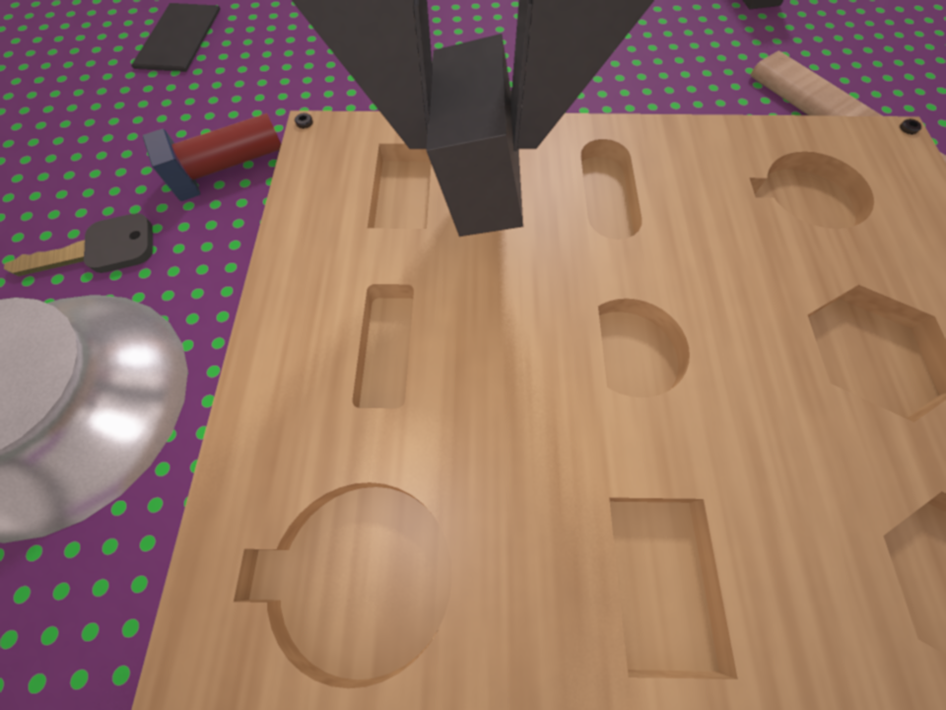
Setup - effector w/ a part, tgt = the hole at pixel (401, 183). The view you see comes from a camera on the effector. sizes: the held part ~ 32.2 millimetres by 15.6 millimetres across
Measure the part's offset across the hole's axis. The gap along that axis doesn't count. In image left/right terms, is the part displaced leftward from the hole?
No
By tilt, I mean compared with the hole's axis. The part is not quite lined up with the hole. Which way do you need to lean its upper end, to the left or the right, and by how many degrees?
To the right, 13°
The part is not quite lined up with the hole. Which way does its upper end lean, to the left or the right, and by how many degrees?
To the left, 13°
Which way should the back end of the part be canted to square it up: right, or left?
It should be canted right.
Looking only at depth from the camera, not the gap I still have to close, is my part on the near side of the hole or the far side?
It's on the near side.
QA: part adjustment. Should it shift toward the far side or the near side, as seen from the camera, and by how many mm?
Far side, 15.9 mm
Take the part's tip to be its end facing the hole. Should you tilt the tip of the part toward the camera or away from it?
away
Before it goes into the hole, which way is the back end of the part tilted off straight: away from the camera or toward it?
The back end is tilted 3° away from the camera.
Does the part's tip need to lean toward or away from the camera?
It needs to lean away from the camera.
